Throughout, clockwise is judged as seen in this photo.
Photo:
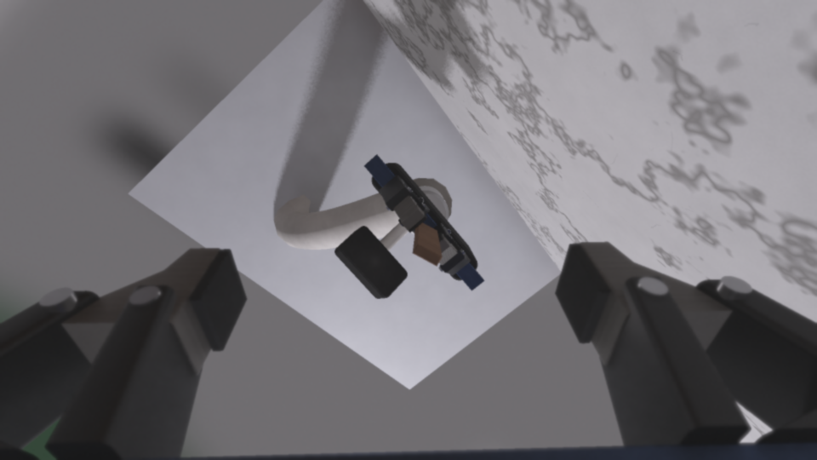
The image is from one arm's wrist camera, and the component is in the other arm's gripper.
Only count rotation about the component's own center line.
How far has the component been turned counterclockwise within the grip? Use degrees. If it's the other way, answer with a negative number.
21
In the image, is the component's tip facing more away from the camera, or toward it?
toward
